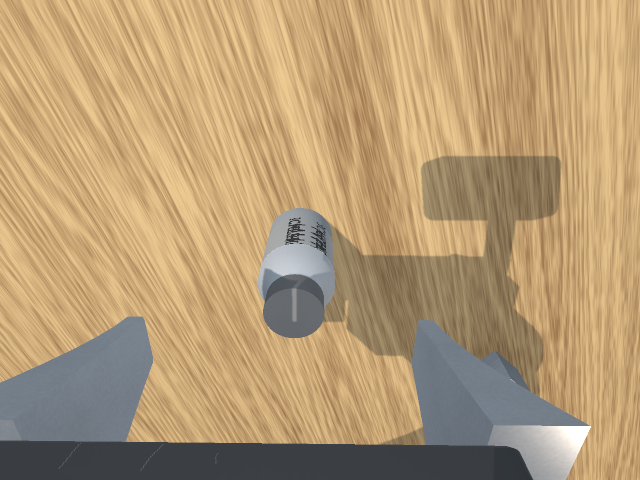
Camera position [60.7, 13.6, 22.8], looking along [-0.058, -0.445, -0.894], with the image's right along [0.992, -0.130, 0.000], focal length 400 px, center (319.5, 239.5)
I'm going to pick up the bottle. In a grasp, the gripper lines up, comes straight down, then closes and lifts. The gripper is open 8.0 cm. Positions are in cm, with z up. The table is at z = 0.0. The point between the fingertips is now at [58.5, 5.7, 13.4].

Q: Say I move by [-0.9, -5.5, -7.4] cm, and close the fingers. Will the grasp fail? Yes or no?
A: Yes

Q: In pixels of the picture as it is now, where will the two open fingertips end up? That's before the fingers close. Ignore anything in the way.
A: [219, 327] and [370, 329]
